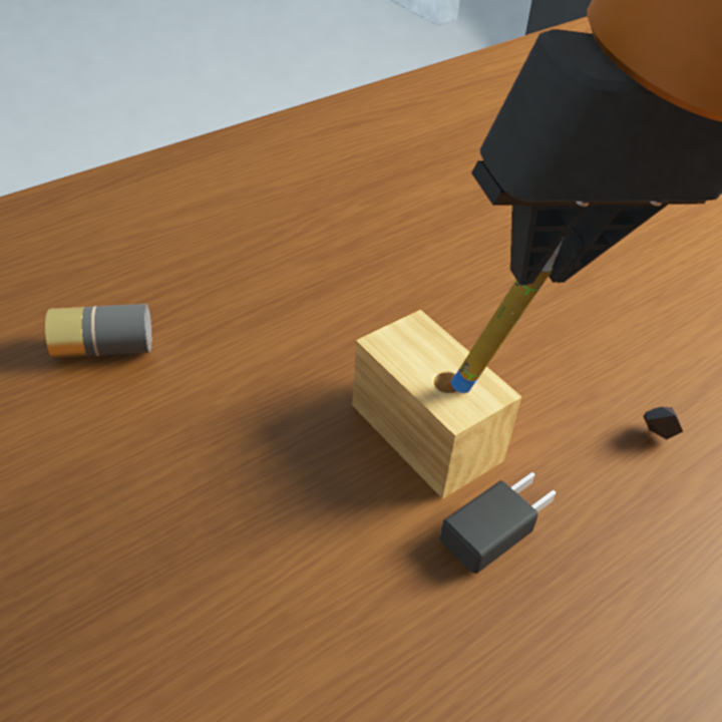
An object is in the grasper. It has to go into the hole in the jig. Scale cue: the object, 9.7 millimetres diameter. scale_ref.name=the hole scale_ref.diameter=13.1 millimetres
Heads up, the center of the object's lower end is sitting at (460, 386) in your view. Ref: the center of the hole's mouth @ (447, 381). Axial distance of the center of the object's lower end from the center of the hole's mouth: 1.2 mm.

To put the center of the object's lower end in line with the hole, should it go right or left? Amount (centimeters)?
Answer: Left, 0.61 cm
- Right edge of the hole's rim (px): (461, 384)
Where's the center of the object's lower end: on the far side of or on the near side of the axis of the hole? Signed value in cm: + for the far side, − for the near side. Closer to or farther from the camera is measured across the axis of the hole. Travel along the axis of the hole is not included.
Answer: -0.24
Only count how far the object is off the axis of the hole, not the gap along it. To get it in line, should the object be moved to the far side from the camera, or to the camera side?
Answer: To the far side from the camera, 2.4 mm.
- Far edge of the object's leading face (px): (461, 380)
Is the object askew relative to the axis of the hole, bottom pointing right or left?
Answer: Left
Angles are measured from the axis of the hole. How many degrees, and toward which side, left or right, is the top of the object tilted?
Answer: 16 degrees, right
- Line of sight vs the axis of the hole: 45 degrees
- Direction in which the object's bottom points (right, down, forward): [-0.31, 0.64, 0.70]
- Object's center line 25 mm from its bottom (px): (483, 350)
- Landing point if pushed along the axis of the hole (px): (459, 388)
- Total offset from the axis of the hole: 0.65 cm
